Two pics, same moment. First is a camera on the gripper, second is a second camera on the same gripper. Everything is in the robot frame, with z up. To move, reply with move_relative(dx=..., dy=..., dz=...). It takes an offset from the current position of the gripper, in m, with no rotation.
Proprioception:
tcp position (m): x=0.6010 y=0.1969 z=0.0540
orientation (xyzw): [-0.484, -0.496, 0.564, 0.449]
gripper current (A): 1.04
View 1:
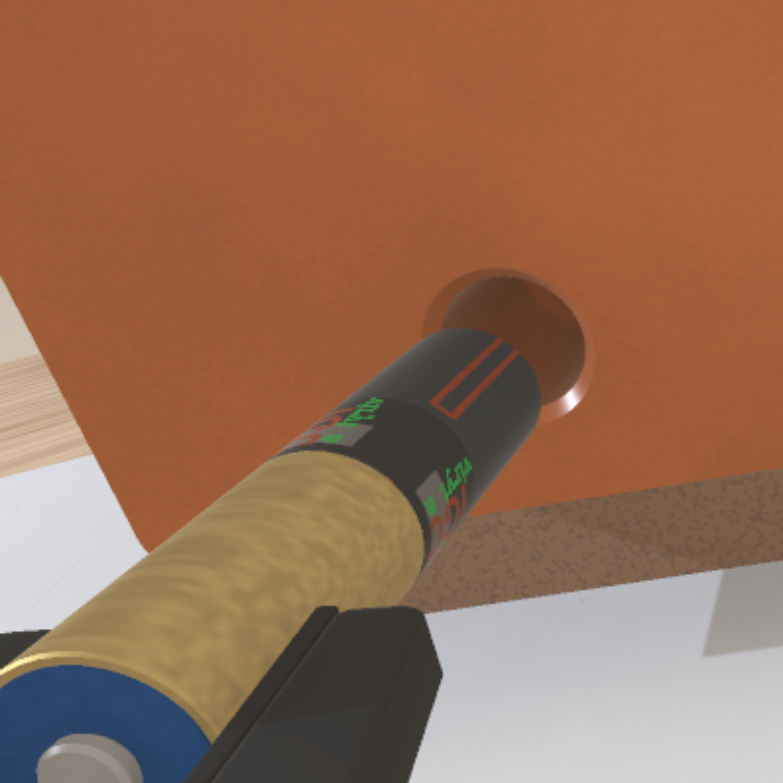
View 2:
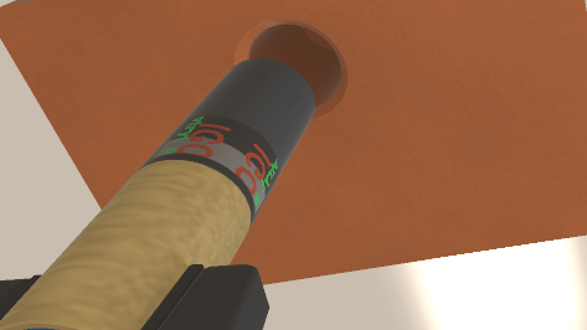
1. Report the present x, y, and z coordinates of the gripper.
x=0.6010 y=0.1969 z=0.0540
